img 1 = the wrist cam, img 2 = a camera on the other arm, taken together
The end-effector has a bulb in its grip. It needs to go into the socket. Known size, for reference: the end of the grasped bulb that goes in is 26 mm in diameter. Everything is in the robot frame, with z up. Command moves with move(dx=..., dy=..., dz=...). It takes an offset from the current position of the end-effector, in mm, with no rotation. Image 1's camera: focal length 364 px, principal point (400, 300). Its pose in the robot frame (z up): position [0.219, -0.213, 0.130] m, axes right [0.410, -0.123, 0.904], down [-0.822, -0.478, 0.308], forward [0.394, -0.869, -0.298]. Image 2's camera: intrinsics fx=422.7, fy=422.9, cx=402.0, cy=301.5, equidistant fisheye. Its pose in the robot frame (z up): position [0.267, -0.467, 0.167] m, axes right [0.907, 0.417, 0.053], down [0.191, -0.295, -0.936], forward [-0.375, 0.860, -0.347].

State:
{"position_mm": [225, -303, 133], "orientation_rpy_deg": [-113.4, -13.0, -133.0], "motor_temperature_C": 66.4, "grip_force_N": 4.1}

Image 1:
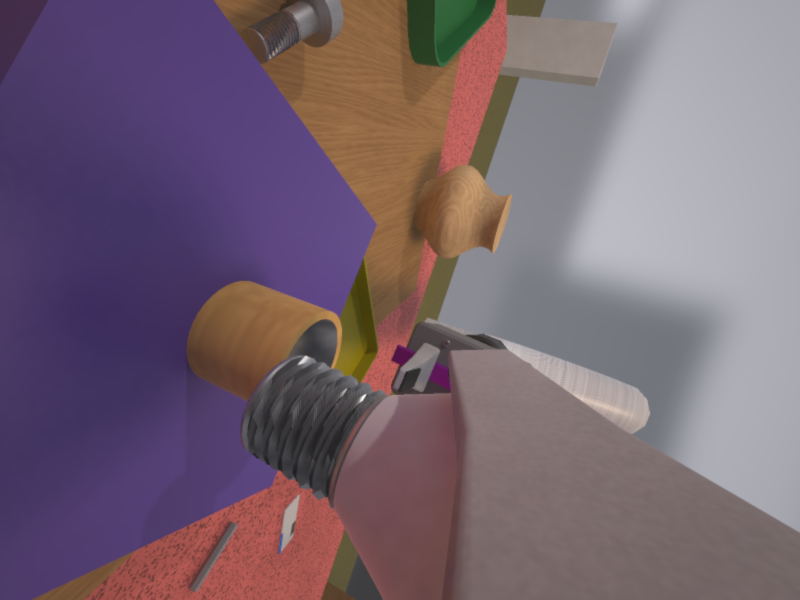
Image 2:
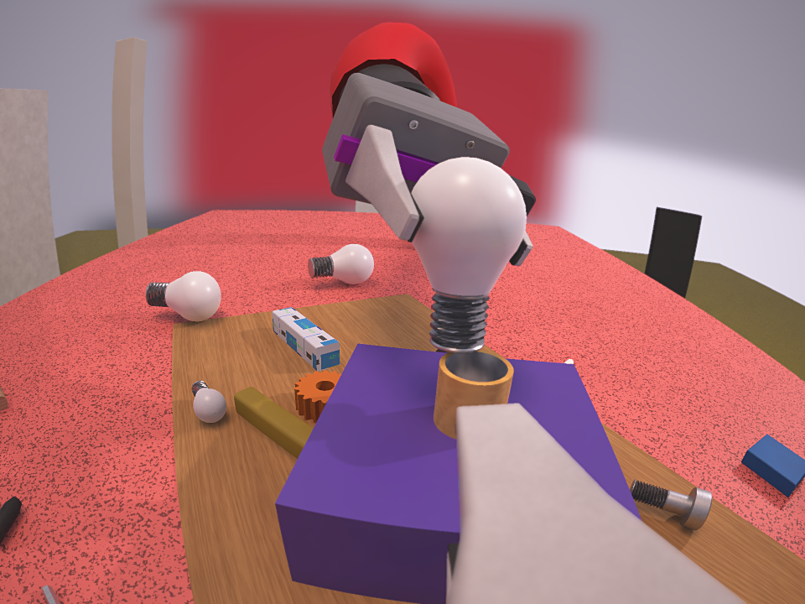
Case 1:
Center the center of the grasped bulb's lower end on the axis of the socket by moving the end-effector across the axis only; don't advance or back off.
move(dx=13, dy=-11, dz=0)
